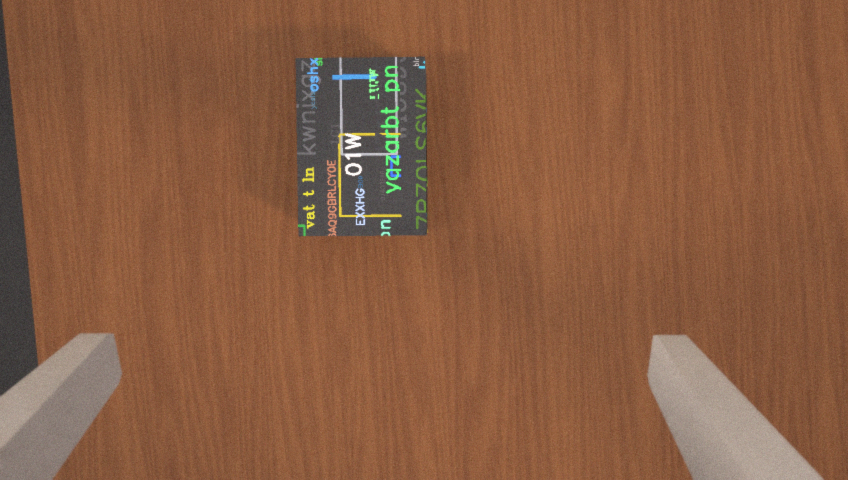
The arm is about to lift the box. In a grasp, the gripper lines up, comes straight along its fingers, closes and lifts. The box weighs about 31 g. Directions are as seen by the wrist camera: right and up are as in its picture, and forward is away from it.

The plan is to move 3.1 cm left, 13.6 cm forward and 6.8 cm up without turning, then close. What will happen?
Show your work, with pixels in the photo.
Open fingertips: (195, 121) and (454, 120)
Their height above the table: 1.9 cm
Way in: clear.
The fingers overlap it by 2.7 cm from their tips.
Width at the pads: 4.5 cm
Once gripped, the pads press on it head-on.
Weight: about 31 g
Center of mass: (367, 152)
The pads can hold that.
Answer: It's held firmly, and lifts cleanly.
